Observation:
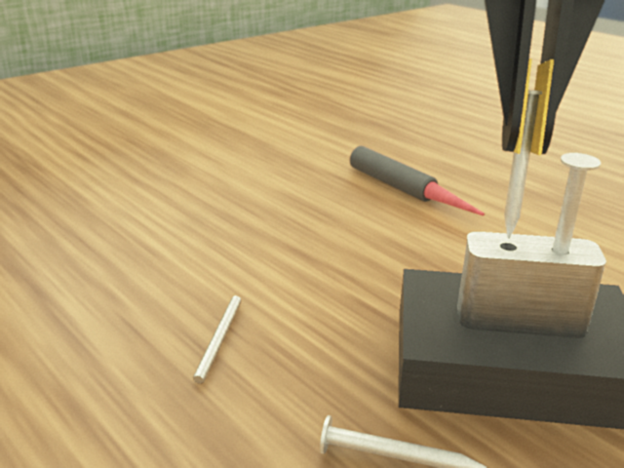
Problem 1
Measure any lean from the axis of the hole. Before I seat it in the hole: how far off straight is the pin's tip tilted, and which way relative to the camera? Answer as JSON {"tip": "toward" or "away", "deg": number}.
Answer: {"tip": "toward", "deg": 15}
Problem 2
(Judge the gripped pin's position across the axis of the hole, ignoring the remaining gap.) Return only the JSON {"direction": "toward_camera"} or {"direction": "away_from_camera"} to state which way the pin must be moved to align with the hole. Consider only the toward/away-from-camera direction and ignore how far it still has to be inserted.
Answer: {"direction": "toward_camera"}
